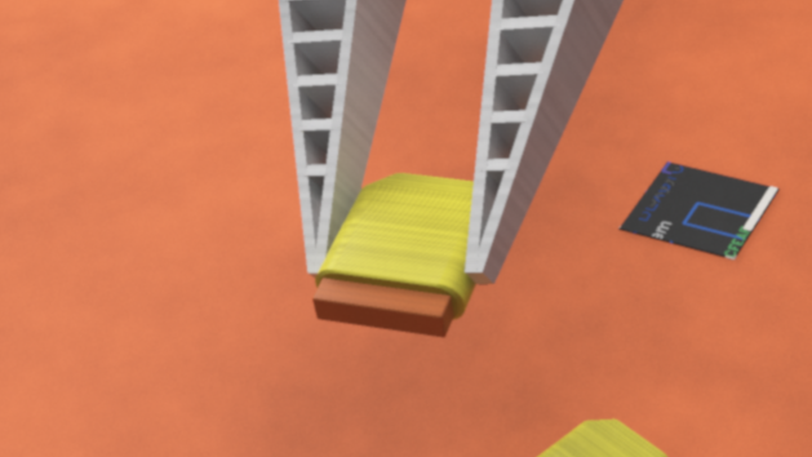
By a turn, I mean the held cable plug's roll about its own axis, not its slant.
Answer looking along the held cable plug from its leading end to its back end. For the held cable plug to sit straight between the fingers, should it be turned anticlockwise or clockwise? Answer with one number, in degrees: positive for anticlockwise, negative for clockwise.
10

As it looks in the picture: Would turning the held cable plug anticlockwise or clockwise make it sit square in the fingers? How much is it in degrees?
Anticlockwise, 10°

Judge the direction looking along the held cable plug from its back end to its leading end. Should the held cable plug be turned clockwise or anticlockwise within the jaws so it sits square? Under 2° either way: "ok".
Clockwise
